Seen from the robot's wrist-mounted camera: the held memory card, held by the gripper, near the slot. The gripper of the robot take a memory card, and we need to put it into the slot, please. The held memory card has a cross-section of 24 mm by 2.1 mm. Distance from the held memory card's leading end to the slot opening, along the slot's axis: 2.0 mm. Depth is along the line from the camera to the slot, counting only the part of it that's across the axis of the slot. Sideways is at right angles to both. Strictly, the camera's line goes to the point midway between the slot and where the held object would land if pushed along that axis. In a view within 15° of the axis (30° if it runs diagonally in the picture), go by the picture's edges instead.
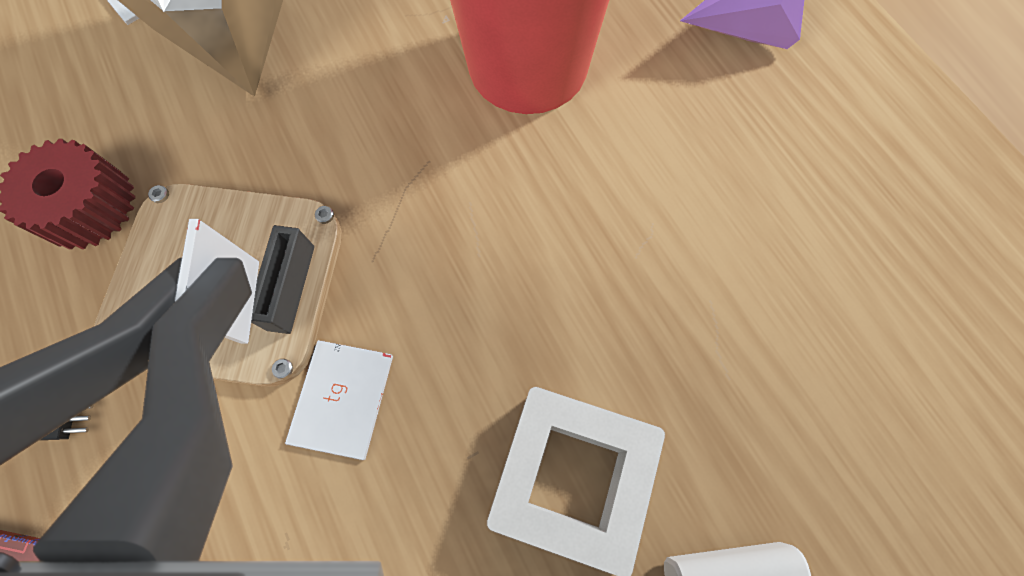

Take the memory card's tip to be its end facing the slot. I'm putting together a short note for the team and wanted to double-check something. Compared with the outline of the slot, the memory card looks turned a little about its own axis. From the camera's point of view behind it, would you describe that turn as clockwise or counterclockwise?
Counterclockwise
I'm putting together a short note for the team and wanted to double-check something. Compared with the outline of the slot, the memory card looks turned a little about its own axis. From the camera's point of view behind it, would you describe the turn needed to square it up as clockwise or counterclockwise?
Clockwise
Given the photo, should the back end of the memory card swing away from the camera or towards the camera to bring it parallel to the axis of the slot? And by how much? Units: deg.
1.6° away
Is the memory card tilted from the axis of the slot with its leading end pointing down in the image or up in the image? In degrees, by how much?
2.0° up
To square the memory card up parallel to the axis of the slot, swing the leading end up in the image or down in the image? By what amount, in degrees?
2.0° down
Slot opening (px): (272, 272)
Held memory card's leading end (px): (250, 301)
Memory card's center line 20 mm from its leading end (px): (212, 282)
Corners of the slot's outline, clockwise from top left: (277, 231), (289, 233), (266, 314), (253, 312)
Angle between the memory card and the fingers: 48.5°
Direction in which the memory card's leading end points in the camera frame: [0.00, 0.27, 0.96]
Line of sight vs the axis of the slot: 31.2°
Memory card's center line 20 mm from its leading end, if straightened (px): (213, 278)
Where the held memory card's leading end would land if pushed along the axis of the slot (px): (253, 303)
